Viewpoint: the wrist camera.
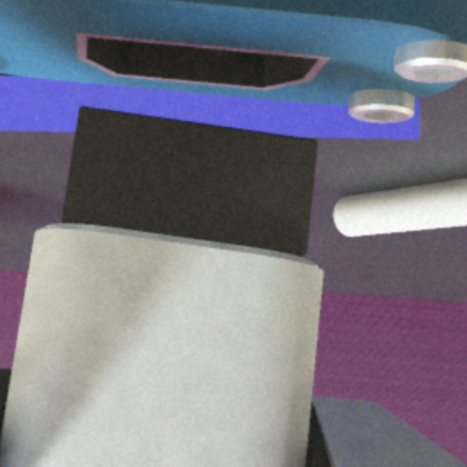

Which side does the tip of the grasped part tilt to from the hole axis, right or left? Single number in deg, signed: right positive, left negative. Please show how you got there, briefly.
Tip at x=193, y=136
20 mm back along its center line: x=164, y=360
If it were straight, that would be at x=177, y=362
The difference has a component of 12.6 px left
At about 11.59 px/mm, that's 12.6 / 11.59 = 1.1 mm
Its rear end leans asin(1.1 / 20) = 3° that way, so its tip points right
So: 3

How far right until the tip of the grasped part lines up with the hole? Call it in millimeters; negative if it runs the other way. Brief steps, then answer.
Tip at x=193, y=136, hole at x=196, y=64
Gap along the axis ≈ 7.5 mm
Pushed straight in, it lands at x=199, y=58
Its miss has a component of 2.4 px right
Scale that way ≈ 10.68 px/mm
Offset = 2.4 / 10.68 = 0.2 mm
So: -0.2

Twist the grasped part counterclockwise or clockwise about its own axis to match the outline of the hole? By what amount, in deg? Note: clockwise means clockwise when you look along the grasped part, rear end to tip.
1° clockwise

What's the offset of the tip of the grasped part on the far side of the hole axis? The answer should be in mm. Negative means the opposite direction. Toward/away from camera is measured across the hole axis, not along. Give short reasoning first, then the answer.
Tip at x=193, y=136, hole at x=196, y=64
Gap along the axis ≈ 7.5 mm
Pushed straight in, it lands at x=199, y=58
Its miss has a component of 7.1 px to the near side
Scale that way ≈ 2.99 px/mm
Offset = 7.1 / 2.99 = 2.4 mm
So: -2.4

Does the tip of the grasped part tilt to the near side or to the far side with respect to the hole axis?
far side

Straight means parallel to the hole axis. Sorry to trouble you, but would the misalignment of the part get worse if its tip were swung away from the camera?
Yes
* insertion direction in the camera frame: [0.08, -0.97, 0.22]
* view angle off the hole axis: 74°
